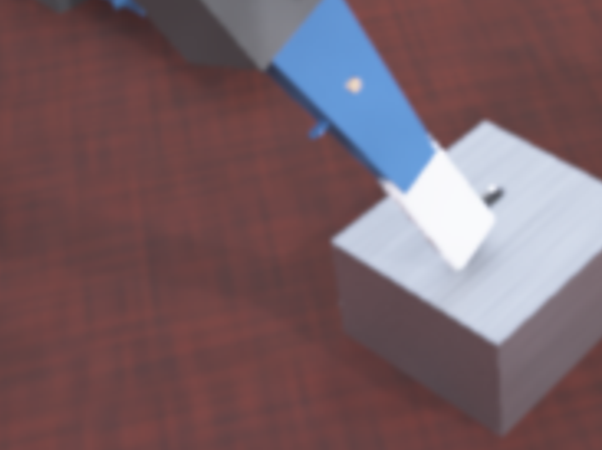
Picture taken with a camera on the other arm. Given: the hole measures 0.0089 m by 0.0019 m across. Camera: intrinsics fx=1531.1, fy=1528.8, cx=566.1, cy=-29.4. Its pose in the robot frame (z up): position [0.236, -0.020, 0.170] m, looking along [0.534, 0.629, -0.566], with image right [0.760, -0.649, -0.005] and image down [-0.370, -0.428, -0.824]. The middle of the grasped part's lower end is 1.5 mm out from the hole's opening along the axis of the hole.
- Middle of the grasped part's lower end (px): [473, 243]
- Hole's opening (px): [478, 207]
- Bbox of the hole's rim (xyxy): [450, 185, 506, 229]
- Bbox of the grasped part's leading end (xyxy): [451, 217, 495, 270]
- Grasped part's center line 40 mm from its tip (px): [290, 19]
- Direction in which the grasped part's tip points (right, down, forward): [0.48, 0.71, 0.51]
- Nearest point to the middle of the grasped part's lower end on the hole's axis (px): [478, 198]
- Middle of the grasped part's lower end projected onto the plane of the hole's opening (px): [474, 252]
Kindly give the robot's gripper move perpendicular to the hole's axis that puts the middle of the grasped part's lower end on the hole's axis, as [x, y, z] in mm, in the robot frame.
[5.4, 6.1, 0.0]
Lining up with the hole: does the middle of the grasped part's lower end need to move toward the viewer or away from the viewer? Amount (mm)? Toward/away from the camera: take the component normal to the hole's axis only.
Away, 8 mm
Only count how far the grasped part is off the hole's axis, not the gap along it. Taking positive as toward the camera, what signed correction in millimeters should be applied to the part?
-8 mm
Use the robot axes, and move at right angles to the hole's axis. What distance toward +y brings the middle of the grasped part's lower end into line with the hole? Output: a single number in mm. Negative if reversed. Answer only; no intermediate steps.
6
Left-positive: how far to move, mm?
-1 mm
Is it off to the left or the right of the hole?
left
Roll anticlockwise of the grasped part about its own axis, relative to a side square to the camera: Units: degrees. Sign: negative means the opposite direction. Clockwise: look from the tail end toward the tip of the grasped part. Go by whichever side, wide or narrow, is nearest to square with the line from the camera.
25
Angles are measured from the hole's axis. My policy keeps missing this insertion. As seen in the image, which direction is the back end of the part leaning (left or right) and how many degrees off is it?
Left, 28 degrees
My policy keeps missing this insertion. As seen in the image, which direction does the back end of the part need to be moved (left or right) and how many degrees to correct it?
Right, 28 degrees
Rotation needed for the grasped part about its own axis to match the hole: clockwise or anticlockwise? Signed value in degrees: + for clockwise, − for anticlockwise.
3
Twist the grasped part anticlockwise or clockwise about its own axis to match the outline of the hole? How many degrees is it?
Clockwise, 3°
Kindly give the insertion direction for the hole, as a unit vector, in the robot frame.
[0.00, 0.00, -1.00]
